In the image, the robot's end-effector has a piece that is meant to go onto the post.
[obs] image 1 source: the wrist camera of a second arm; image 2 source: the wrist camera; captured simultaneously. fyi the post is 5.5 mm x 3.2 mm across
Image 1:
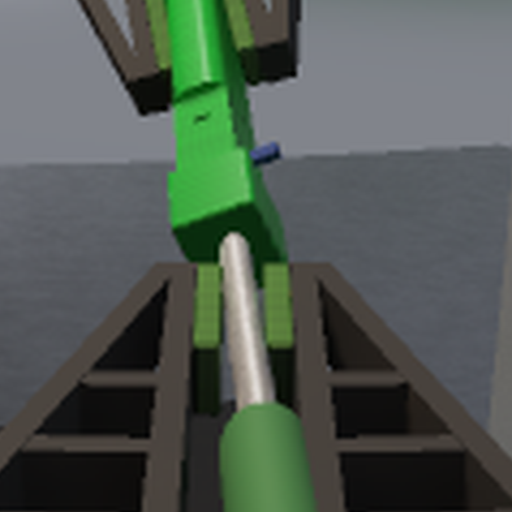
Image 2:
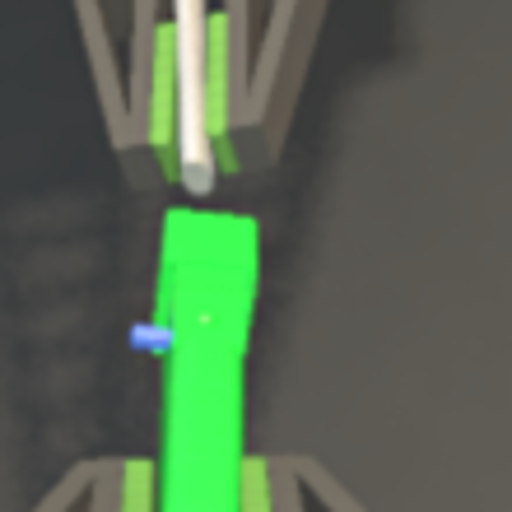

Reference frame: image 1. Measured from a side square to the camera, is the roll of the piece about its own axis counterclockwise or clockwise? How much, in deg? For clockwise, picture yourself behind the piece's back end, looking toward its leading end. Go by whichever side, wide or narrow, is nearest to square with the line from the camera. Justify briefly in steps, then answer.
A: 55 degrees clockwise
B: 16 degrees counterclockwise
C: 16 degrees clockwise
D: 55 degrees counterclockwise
Across its leading end, its midline runs from (190, 269) to (274, 239)
Square to the camera, that would run from (187, 260) to (276, 249)
So it's rolled about 16° clockwise
Final answer: C
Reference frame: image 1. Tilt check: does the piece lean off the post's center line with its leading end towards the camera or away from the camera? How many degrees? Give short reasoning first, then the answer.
Leading end at (232, 254)
50 mm back along its center line: (203, 28)
If it were straight, that would be at (213, 125)
The difference has a component of 101.9 px towards the camera
At about 7.22 px/mm, that's 101.9 / 7.22 = 14.1 mm
Its back end leans asin(14.1 / 50) = 16° that way, so its leading end points away from the camera
Final answer: 16 degrees away
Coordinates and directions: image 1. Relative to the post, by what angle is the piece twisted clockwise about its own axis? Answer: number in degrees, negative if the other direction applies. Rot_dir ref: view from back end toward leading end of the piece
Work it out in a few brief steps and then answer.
Across its leading end, its midline runs from (190, 269) to (274, 239)
Matched to the post, that would run from (187, 255) to (276, 253)
So it's rolled about 22° clockwise
Final answer: 22
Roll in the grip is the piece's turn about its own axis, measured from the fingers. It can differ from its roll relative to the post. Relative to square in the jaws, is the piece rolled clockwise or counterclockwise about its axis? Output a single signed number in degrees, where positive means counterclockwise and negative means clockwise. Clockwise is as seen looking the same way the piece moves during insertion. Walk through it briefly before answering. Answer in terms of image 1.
Across its leading end, its midline runs from (190, 269) to (274, 239)
Square in the fingers, that would run from (188, 264) to (275, 244)
So it's rolled about 8° clockwise
Final answer: -8
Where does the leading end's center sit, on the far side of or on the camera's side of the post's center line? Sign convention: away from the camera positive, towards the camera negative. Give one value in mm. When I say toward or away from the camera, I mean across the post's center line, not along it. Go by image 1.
3.2
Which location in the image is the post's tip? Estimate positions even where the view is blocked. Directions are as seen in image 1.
(234, 258)
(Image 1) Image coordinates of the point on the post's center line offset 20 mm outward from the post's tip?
(225, 196)
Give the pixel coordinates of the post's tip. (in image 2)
(196, 177)
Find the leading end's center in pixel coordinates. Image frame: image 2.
(205, 260)
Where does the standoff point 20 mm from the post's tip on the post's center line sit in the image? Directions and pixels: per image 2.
(202, 312)
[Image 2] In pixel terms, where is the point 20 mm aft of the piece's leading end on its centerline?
(201, 364)
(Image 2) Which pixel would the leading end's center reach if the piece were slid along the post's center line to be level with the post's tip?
(202, 196)
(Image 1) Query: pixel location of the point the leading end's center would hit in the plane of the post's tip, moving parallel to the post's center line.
(237, 287)
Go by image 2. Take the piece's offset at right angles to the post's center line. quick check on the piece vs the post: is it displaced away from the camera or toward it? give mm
away from the camera, 3.2 mm
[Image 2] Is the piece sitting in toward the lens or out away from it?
out
